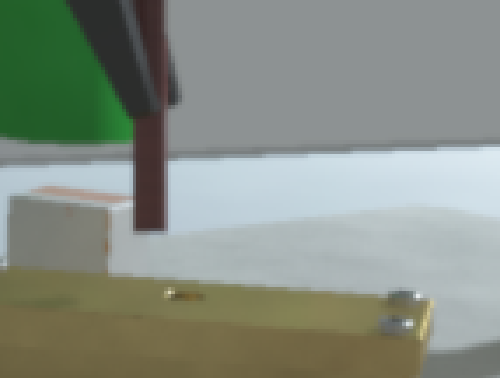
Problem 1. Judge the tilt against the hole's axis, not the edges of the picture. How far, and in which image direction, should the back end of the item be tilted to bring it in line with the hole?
2° to the right
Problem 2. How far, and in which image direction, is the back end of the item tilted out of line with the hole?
2° to the left
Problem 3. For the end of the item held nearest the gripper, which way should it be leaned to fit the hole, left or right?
right
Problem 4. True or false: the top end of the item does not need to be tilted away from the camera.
True
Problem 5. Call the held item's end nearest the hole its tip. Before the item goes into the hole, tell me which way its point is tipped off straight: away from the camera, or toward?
Toward
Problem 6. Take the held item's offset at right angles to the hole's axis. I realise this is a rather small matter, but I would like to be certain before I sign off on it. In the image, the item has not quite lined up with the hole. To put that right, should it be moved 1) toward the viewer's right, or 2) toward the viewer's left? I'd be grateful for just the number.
1
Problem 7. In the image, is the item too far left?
Yes
